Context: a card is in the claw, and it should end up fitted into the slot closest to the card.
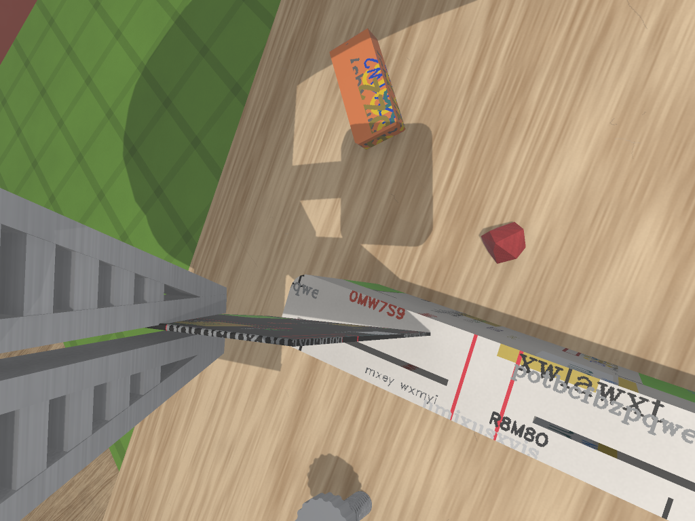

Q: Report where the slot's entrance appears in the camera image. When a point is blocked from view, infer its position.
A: (365, 348)
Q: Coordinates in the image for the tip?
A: (344, 325)
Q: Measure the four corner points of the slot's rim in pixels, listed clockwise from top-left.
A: (298, 317), (447, 379), (445, 385), (297, 322)
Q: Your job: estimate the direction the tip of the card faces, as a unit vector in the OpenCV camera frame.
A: [0.36, 0.13, 0.92]
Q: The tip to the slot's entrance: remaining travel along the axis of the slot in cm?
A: 0.5 cm
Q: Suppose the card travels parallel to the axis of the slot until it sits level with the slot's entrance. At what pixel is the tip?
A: (351, 324)
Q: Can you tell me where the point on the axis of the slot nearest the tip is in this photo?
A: (358, 349)
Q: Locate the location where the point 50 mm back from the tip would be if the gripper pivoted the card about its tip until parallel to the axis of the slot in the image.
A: (234, 329)
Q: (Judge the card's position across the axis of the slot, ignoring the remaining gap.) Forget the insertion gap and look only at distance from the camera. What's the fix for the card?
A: Move it toward the camera.
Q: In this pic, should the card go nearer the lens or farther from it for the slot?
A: Nearer
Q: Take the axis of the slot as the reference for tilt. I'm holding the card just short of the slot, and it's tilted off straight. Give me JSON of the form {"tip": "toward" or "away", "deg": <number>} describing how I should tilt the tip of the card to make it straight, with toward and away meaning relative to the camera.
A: {"tip": "toward", "deg": 8}
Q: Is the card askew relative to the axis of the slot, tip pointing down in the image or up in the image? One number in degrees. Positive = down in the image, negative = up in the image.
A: 1
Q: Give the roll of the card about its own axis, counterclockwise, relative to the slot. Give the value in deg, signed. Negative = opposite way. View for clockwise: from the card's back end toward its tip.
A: 14
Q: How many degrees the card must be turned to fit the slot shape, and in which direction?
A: 14° clockwise
